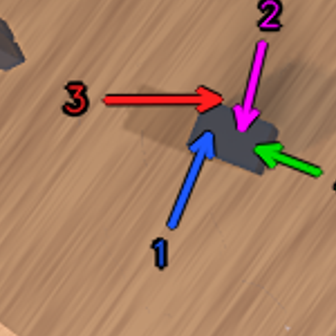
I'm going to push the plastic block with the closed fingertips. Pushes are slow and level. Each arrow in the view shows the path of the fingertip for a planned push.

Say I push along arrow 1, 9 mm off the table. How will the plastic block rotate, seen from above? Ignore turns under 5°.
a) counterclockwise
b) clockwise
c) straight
b
